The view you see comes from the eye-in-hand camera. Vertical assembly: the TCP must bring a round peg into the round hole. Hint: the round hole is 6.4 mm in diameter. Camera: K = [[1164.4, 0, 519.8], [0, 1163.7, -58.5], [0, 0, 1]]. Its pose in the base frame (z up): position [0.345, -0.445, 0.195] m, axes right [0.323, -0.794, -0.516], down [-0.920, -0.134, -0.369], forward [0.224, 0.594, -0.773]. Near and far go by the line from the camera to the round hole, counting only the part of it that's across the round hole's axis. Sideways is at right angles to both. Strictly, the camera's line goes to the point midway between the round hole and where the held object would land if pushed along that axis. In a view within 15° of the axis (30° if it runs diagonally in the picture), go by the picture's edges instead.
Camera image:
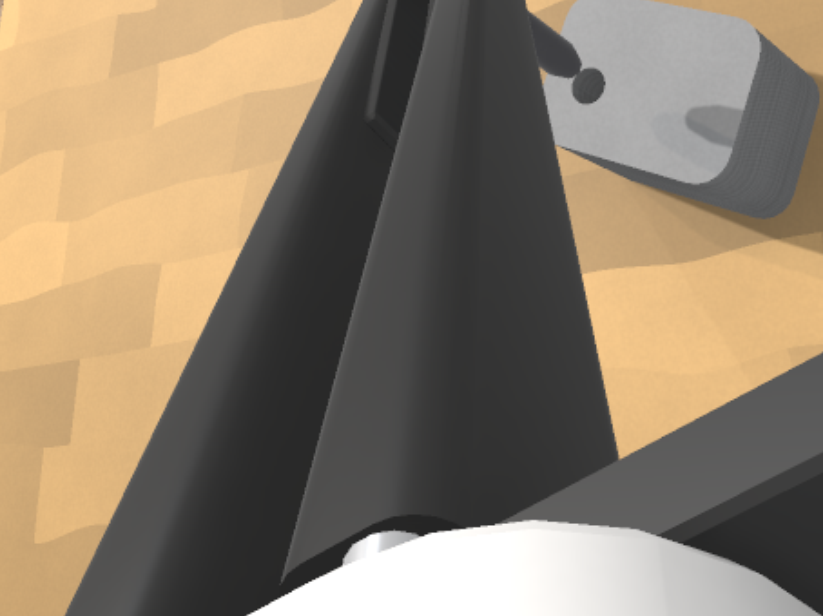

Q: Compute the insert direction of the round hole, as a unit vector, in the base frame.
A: [0.00, 0.00, -1.00]

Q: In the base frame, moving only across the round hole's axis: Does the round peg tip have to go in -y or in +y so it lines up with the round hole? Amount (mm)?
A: +y, 5.1 mm

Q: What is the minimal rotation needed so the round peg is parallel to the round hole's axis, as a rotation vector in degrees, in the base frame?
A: [5, -5, 0]

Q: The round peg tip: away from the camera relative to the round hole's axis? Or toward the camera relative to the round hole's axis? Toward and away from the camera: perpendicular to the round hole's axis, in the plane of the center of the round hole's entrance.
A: toward

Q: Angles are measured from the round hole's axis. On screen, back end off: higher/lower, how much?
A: Higher, 4°

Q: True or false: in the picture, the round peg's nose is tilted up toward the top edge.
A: False

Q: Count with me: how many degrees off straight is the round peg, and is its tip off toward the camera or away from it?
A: 7 degrees, toward the camera.

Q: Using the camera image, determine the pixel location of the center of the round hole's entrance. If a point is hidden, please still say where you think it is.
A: [588, 85]

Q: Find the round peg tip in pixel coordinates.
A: [571, 66]

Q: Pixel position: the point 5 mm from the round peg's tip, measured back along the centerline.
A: [553, 54]

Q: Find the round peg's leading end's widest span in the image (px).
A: 25 px

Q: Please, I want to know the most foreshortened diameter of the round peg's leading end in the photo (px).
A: 19 px

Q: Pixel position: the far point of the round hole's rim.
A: [574, 77]

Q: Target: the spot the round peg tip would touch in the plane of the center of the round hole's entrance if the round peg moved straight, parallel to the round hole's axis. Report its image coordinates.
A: [614, 92]

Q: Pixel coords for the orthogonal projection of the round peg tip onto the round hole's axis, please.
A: [544, 60]
